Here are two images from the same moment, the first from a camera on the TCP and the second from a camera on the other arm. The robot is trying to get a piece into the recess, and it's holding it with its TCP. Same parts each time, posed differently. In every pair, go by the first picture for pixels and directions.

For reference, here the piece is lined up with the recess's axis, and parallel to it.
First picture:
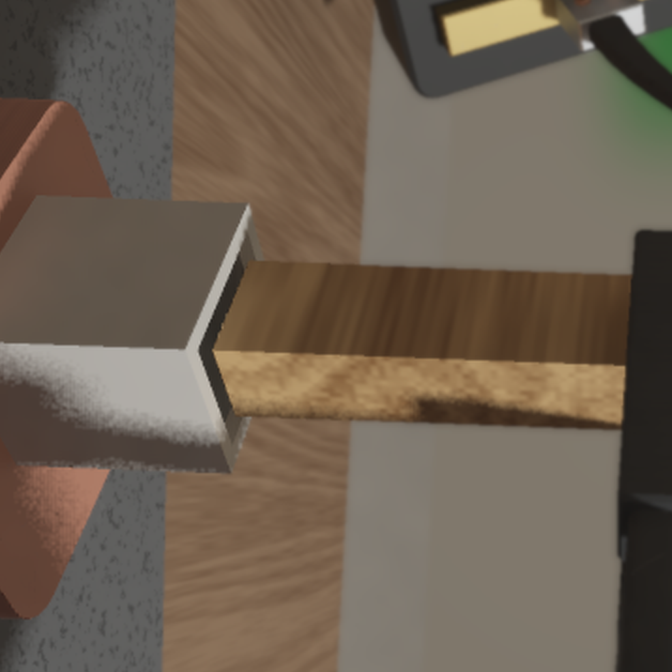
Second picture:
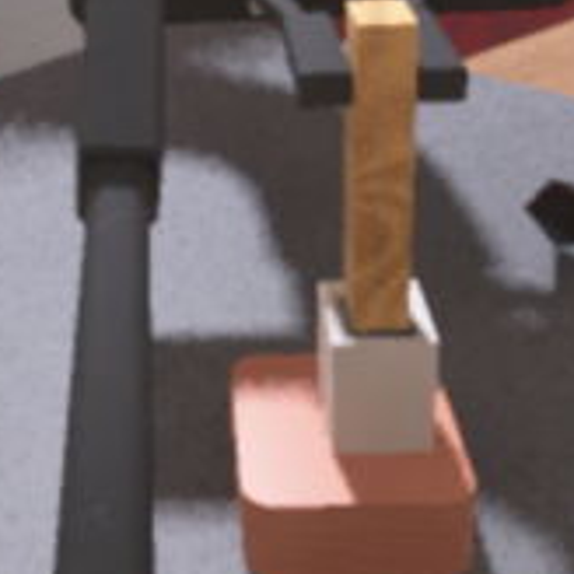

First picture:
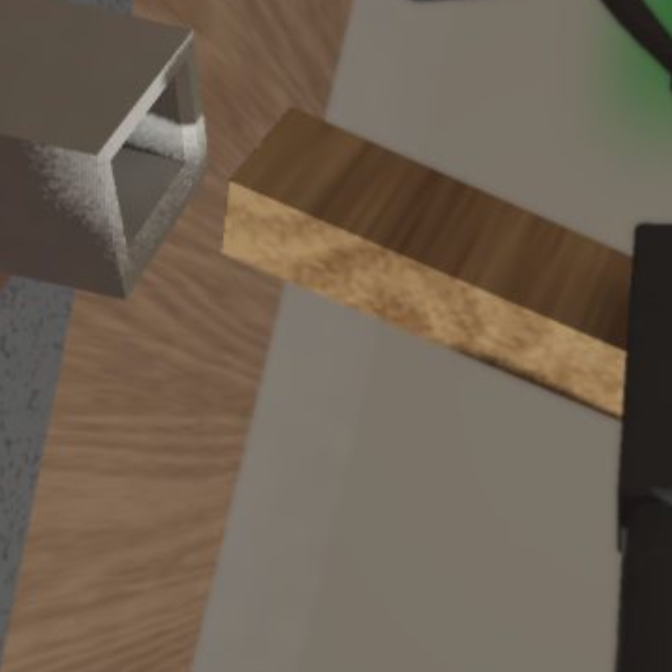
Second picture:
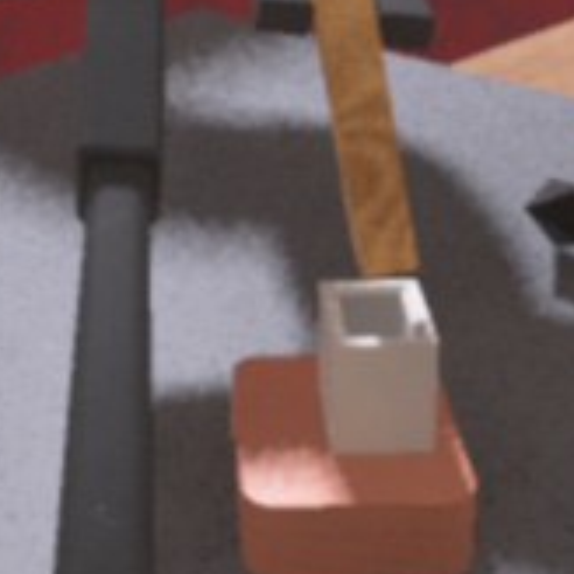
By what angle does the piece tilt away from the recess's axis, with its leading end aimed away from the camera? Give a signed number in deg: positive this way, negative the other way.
-1.9
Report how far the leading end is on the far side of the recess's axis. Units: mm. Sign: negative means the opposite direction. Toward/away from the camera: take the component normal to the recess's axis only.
-2
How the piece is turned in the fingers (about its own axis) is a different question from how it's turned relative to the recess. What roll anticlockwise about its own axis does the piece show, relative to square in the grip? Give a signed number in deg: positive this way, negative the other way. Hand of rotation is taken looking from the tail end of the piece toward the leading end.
-1.9
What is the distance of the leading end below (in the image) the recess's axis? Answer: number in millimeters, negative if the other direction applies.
-1
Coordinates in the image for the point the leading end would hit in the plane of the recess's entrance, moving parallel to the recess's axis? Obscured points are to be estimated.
x=154, y=154

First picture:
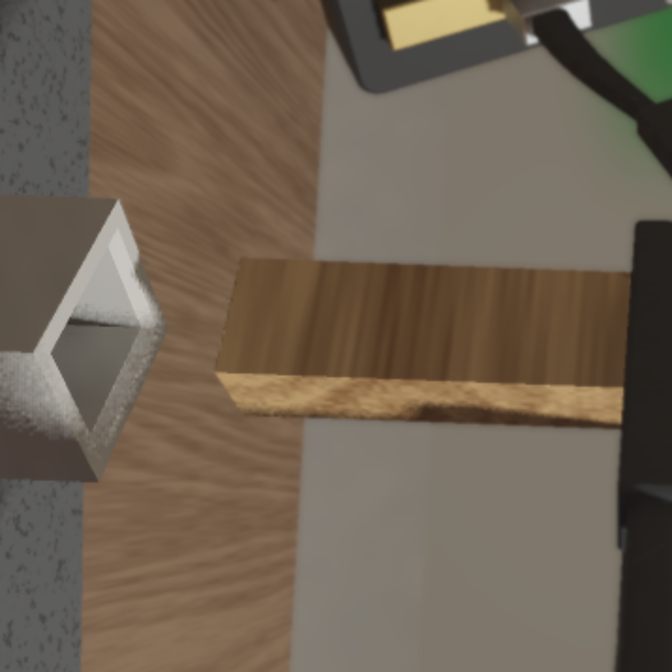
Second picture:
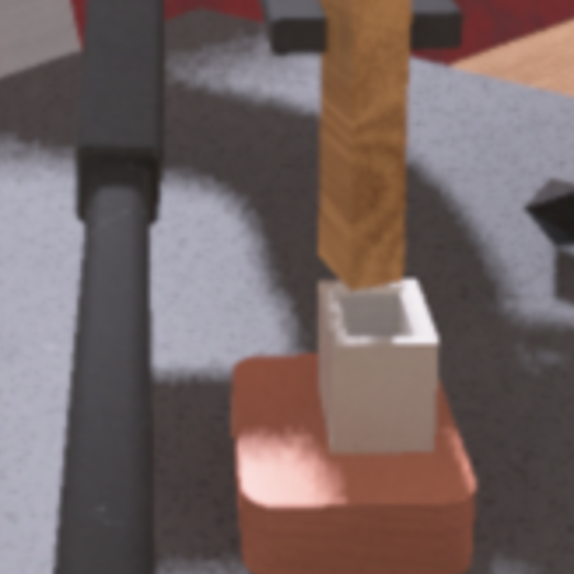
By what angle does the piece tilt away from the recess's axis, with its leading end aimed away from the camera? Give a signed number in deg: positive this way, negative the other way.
0.0
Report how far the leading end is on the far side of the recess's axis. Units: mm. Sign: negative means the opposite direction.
7
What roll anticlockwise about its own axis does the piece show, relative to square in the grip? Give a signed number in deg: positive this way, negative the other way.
16.0
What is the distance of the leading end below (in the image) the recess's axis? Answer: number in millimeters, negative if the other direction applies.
-1
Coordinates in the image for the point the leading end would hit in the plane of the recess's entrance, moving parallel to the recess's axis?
x=134, y=333

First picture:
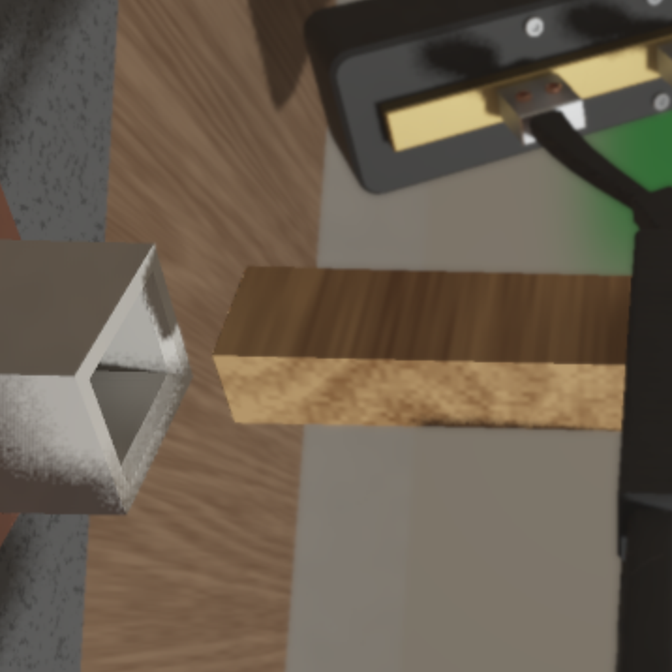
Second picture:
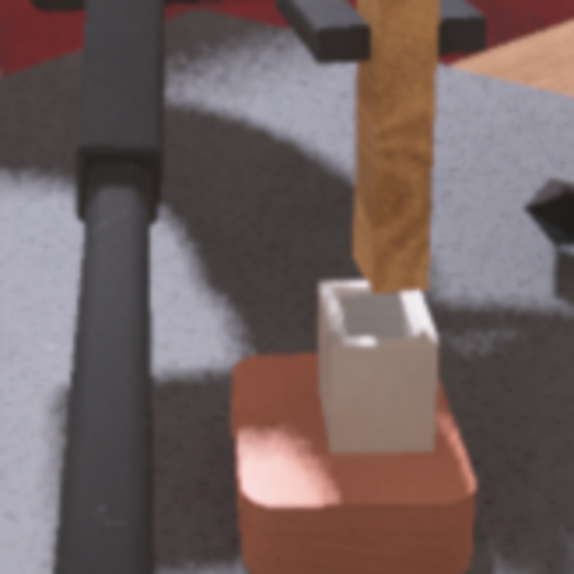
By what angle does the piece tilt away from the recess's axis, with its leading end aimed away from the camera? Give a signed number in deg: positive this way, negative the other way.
0.0
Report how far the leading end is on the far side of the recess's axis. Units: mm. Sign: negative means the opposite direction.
2
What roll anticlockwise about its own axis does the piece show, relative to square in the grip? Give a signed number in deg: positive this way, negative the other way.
-0.8
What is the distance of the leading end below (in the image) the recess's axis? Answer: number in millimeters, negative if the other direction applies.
-4
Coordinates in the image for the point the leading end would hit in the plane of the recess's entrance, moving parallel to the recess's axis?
x=147, y=341

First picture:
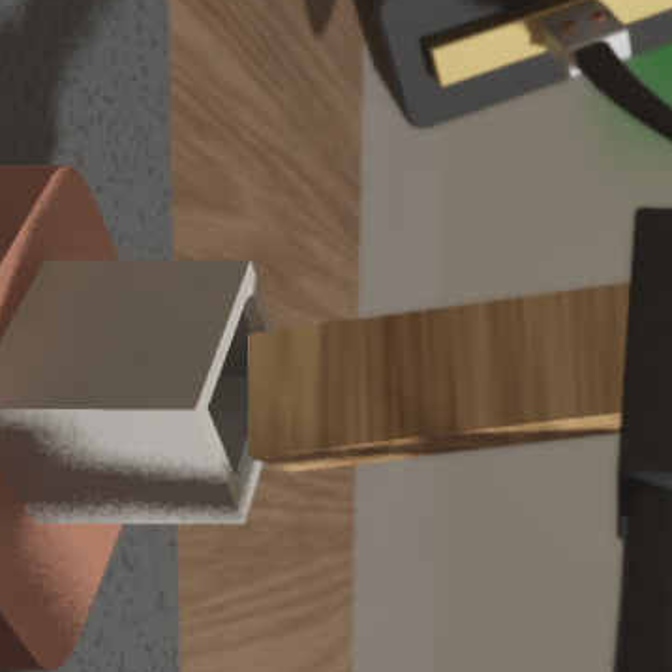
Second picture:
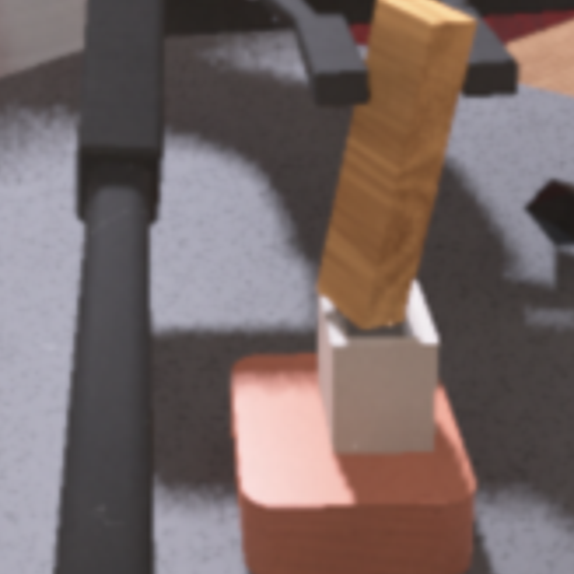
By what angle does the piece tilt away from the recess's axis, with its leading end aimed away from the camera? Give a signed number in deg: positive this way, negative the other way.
8.2
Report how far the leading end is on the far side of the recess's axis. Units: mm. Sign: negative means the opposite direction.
3
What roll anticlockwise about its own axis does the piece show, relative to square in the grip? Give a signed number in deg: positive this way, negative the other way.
30.0
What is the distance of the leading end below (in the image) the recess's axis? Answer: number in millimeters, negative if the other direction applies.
2
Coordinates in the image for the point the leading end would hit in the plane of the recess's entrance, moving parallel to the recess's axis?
x=255, y=404

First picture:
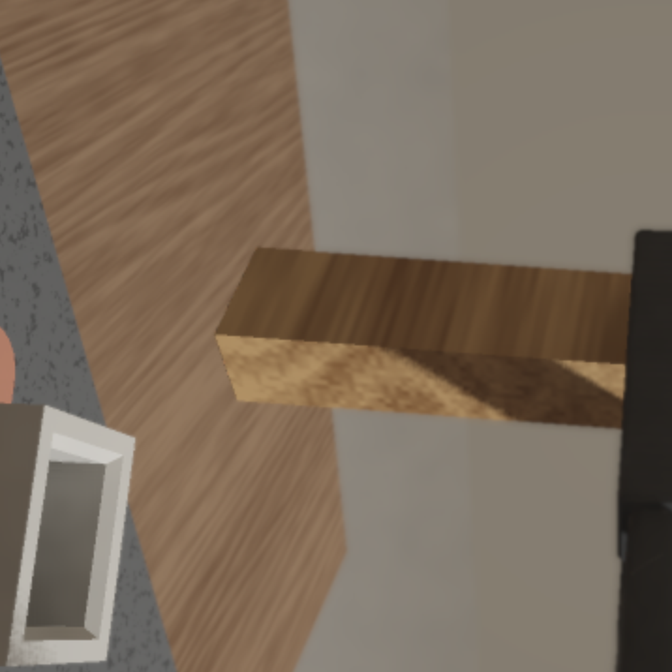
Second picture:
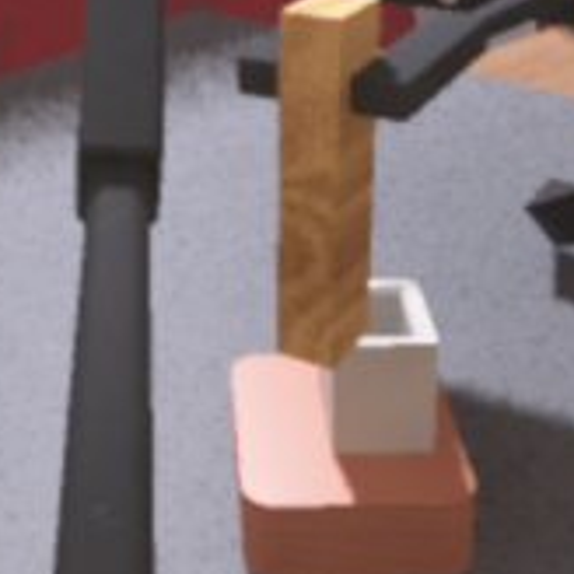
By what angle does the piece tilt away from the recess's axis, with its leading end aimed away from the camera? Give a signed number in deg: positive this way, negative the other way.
1.5
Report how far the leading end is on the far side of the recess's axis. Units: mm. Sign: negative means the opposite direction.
18
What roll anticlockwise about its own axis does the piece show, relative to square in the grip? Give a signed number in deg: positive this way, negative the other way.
0.0
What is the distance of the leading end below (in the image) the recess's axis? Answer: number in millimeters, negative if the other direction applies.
-26
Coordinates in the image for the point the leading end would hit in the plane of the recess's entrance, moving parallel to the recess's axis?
x=164, y=319
